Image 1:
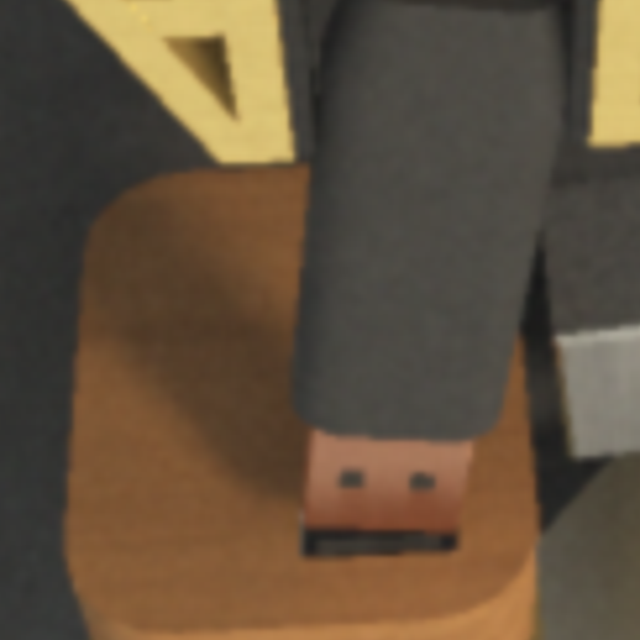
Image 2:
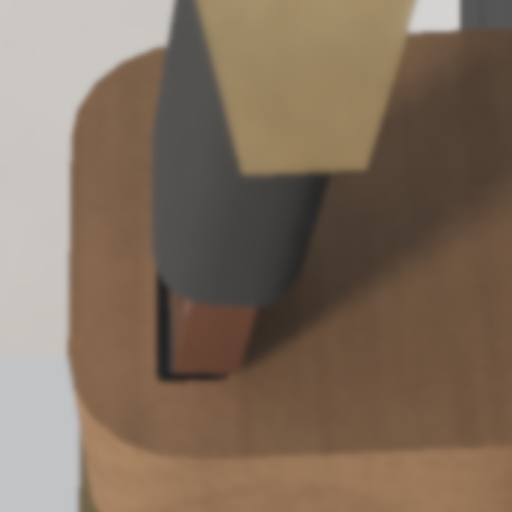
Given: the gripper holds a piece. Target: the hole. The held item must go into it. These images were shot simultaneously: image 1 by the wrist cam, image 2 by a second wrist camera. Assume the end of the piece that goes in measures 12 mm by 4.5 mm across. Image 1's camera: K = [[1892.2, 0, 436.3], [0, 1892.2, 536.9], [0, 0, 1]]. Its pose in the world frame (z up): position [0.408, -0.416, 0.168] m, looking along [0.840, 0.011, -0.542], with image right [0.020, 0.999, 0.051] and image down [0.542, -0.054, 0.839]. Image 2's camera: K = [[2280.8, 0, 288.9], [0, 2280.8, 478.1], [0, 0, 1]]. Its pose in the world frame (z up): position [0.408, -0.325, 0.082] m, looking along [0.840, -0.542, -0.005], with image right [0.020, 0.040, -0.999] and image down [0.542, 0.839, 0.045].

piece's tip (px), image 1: (378, 510)
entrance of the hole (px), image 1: (378, 529)
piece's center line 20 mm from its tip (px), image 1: (407, 315)
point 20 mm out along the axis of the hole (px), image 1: (365, 371)
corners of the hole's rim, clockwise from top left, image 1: (299, 508), (456, 499), (459, 551), (300, 560)
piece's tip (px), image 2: (204, 295)
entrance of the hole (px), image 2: (191, 307)
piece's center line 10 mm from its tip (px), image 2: (221, 219)
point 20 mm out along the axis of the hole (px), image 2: (172, 106)
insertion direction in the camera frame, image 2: [0.02, 0.54, 0.84]
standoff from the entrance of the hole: 1.3 mm
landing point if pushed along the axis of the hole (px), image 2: (205, 307)
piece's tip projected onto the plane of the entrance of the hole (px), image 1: (379, 519)
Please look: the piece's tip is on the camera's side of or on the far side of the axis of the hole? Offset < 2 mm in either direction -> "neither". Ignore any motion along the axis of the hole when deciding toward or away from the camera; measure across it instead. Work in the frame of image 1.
neither
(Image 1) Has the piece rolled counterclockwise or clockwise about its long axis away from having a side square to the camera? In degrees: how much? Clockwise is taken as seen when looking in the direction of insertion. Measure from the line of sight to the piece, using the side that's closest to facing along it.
counterclockwise, 8 degrees
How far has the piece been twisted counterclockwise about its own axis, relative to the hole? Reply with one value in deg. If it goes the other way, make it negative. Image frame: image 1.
0
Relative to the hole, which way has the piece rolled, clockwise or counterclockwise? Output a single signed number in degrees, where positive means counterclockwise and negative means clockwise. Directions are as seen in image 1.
0
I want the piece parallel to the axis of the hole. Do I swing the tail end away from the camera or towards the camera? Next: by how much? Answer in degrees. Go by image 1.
towards, 9 degrees
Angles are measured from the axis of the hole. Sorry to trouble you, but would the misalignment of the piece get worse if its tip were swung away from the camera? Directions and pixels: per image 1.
No
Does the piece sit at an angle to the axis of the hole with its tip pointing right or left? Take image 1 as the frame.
left
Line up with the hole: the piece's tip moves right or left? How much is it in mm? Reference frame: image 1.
left, 0.1 mm
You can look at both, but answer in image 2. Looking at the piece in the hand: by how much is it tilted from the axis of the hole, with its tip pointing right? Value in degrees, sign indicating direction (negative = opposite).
-9
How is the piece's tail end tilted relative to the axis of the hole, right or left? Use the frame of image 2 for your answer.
right
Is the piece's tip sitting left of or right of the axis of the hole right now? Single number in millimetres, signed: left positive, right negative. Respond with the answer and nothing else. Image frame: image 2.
-0.9
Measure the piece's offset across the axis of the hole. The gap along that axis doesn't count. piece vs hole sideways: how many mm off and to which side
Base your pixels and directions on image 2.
0.9 mm, right
